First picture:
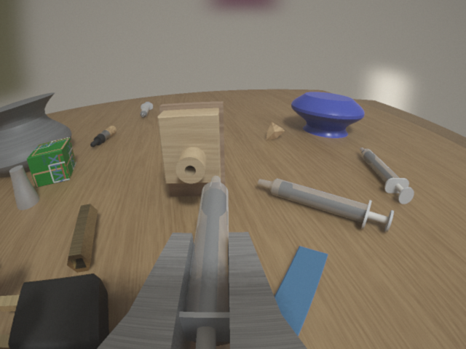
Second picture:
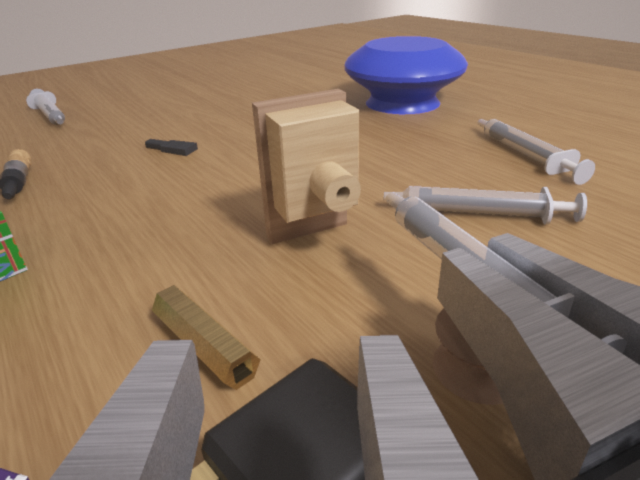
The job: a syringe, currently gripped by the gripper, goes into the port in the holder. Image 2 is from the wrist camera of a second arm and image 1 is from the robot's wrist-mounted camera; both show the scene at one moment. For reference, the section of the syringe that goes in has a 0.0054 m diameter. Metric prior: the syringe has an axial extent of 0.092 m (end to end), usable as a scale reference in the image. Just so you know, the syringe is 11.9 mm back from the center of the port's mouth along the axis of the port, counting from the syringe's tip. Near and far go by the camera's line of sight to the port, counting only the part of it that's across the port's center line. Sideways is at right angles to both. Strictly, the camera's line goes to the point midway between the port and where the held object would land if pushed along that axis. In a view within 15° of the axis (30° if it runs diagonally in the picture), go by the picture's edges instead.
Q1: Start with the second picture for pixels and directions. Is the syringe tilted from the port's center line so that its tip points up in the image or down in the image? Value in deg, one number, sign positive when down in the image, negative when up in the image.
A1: -1
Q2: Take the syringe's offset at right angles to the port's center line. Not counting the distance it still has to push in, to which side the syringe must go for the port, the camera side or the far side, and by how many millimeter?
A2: To the camera side, 9 mm.
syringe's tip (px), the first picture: [216, 179]
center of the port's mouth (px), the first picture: [190, 170]
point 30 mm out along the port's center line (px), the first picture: [182, 202]
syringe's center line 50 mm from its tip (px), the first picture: [210, 255]
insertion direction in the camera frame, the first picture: [-0.04, -0.47, 0.88]
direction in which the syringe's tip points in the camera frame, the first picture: [-0.02, -0.47, 0.88]
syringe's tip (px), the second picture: [390, 197]
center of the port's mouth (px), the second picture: [343, 193]
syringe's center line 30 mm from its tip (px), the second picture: [439, 234]
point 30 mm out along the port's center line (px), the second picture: [384, 229]
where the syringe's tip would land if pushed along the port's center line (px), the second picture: [374, 184]
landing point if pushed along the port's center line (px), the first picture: [216, 168]
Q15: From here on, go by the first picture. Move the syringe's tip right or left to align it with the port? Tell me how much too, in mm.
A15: left, 13 mm
